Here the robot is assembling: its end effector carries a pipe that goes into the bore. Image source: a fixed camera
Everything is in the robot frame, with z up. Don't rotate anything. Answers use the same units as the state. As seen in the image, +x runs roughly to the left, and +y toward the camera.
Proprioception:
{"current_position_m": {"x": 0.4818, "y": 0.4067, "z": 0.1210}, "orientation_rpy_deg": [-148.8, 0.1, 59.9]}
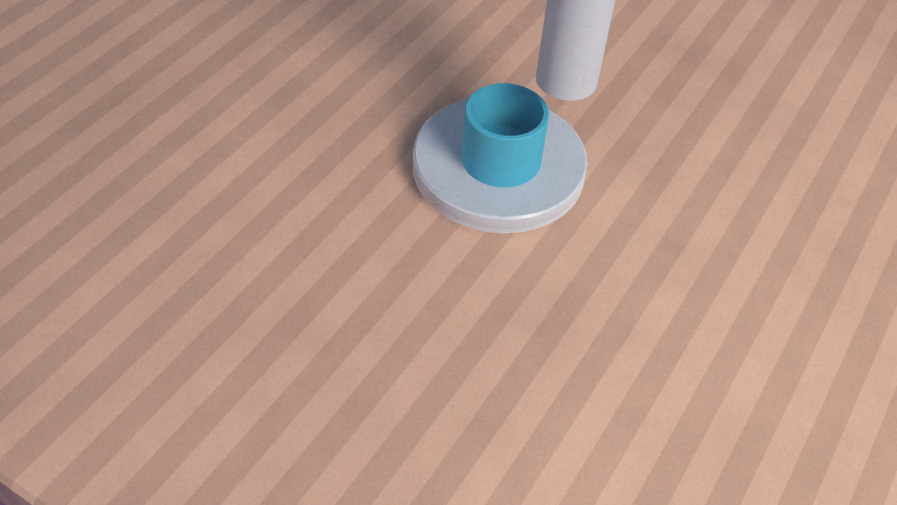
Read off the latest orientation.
[-148.8, 0.1, 59.9]
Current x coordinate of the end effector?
0.4818
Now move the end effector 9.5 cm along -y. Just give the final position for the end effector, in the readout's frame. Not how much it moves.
{"x": 0.4818, "y": 0.3117, "z": 0.1210}
